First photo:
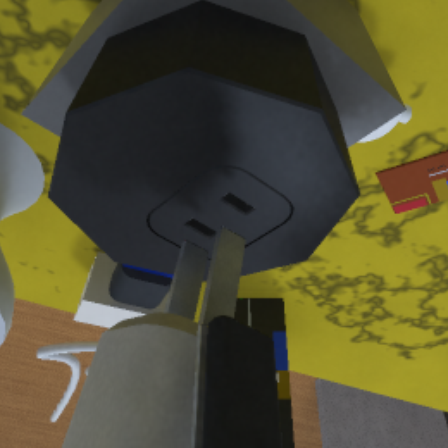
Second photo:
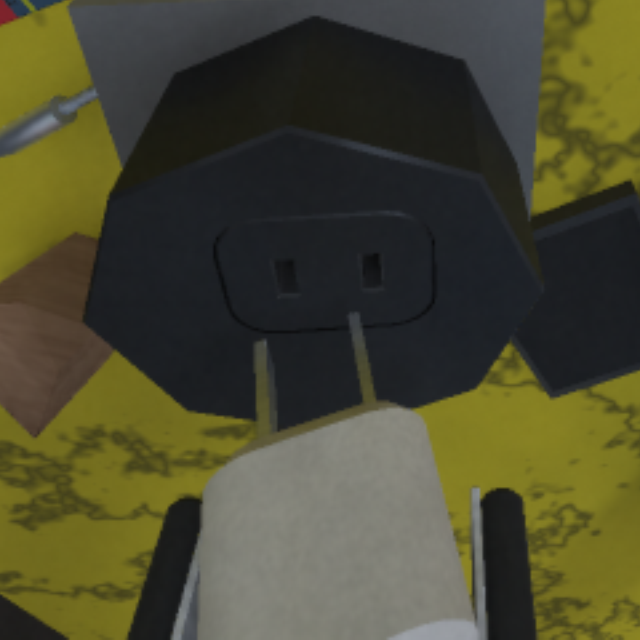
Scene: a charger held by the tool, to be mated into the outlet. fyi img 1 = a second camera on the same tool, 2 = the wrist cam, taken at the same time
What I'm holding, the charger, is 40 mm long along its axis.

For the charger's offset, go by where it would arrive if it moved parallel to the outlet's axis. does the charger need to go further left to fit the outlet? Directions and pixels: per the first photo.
no
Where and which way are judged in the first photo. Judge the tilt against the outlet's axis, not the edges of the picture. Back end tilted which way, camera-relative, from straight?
Away from the camera.
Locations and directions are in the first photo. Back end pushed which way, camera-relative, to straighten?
Toward the camera.
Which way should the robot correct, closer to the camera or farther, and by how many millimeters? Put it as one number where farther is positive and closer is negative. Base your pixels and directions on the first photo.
+3.5 mm
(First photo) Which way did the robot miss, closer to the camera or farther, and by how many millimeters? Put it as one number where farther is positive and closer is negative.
-3.5 mm
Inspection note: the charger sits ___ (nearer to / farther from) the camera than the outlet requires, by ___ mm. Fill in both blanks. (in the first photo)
Nearer to, 3.5 mm
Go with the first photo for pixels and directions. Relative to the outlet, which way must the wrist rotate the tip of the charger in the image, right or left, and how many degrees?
Left, 8 degrees
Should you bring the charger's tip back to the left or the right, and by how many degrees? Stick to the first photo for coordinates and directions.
The left, 8°
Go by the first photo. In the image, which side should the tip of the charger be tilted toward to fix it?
Left
